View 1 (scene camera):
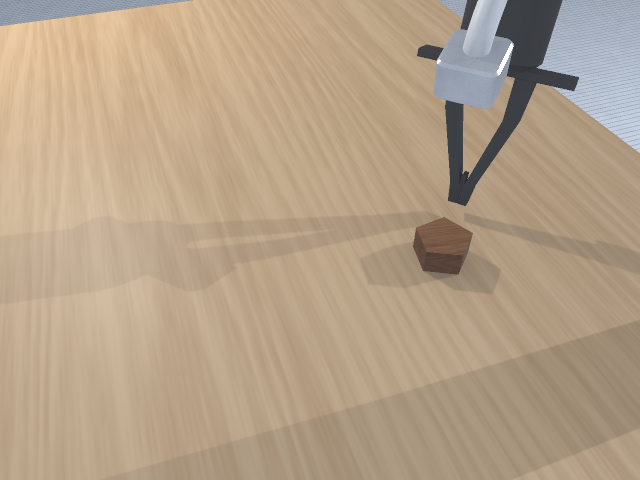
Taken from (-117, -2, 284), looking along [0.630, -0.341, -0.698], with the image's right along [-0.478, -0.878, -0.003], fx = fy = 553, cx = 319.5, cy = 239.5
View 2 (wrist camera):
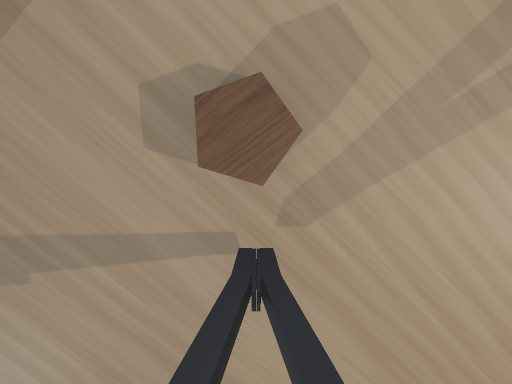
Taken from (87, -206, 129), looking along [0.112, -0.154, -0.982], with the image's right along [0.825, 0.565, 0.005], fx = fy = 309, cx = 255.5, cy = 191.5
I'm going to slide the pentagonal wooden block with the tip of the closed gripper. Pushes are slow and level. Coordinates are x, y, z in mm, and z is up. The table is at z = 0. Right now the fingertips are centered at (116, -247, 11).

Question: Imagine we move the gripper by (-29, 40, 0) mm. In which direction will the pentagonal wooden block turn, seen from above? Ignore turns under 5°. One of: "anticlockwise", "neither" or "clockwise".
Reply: anticlockwise

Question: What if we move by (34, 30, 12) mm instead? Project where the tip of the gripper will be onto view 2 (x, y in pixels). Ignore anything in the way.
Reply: (381, 255)

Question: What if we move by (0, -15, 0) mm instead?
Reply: (235, 286)
